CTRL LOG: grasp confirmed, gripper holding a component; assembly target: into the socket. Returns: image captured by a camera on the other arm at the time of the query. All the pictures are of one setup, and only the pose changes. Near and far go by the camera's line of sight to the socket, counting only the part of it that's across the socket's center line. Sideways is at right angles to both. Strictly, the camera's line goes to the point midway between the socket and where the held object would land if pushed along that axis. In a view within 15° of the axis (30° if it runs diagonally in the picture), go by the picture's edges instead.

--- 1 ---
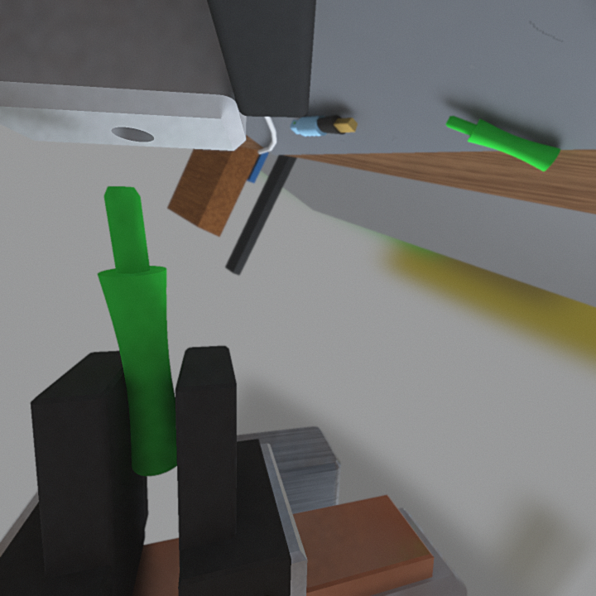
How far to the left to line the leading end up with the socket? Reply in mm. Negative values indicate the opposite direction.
-1.9

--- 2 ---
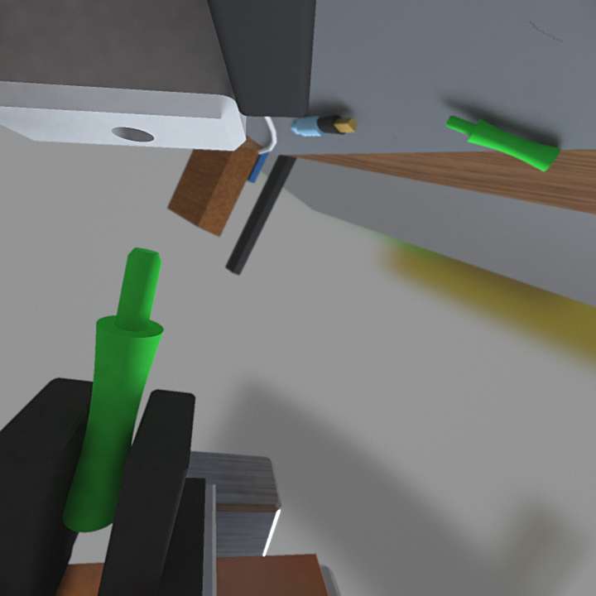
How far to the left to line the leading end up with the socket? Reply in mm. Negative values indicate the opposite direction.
+1.3

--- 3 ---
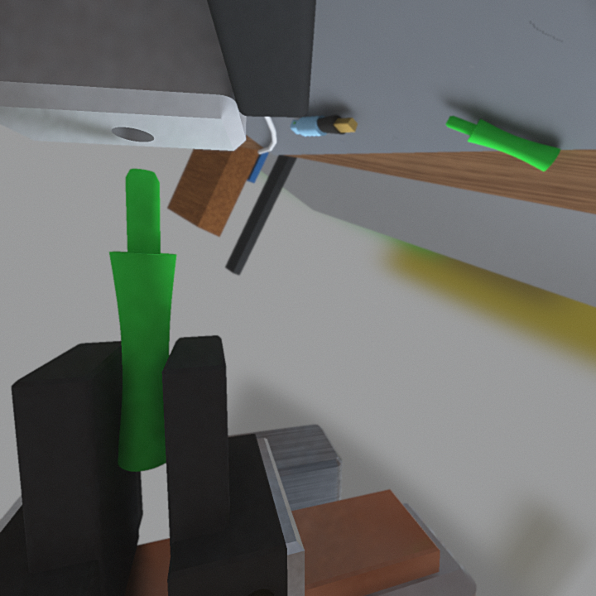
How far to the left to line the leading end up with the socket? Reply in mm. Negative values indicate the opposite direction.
+1.1

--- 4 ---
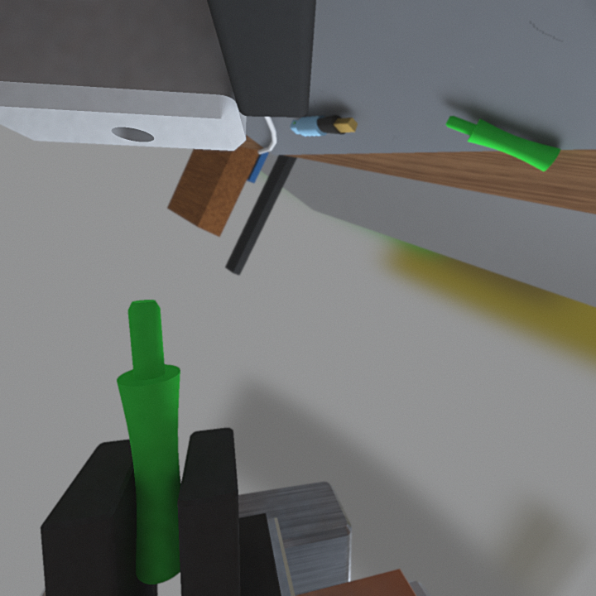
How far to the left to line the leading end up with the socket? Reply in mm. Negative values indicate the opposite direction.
+0.6

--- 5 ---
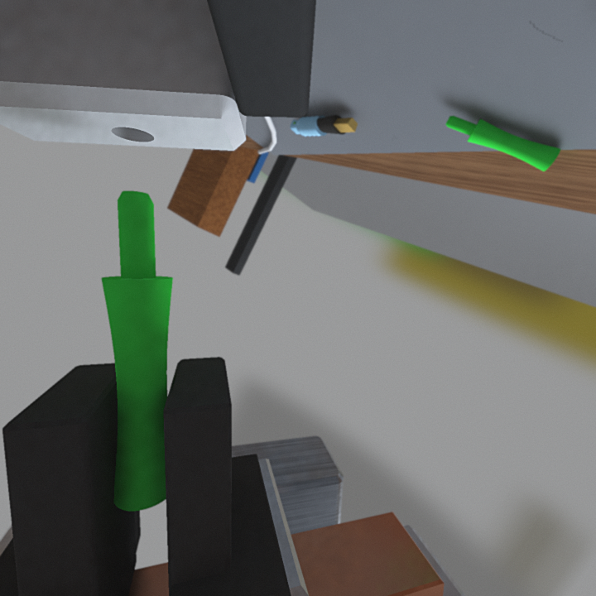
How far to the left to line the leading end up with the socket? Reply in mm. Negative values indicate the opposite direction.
0.0

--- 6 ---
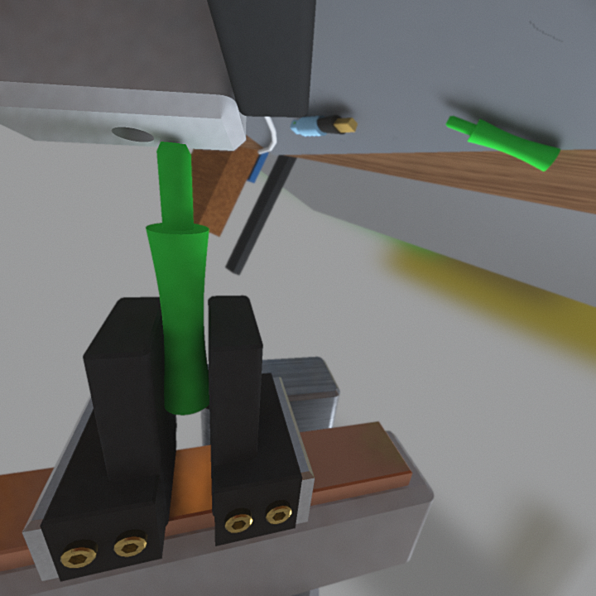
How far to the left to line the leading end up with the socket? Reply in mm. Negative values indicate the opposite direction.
+5.6
